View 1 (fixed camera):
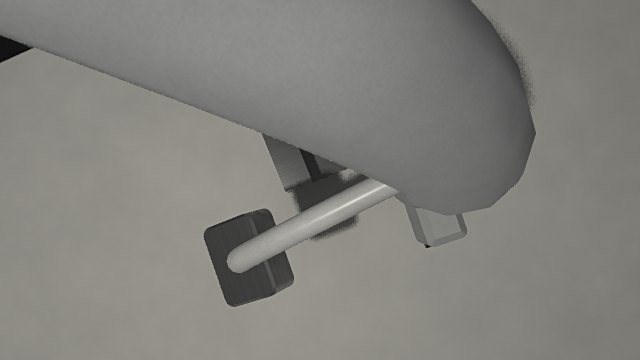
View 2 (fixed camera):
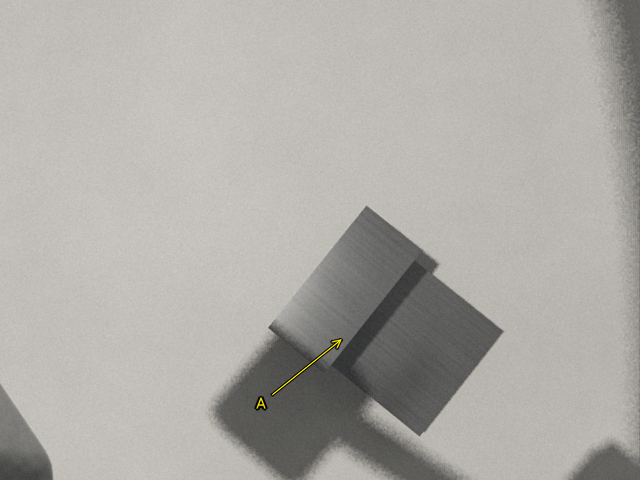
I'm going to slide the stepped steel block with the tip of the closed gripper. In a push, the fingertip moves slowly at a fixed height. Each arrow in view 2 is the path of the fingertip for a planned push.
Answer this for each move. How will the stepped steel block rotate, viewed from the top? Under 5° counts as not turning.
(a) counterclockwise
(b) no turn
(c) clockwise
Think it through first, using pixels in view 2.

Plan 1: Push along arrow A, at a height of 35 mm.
Center of mass: (368, 308)
Path: (272, 394) to (340, 339)
Looking along the push, its line passes 2 mm right of the center of mass.
That leaves almost no lever to turn it.
Answer: b
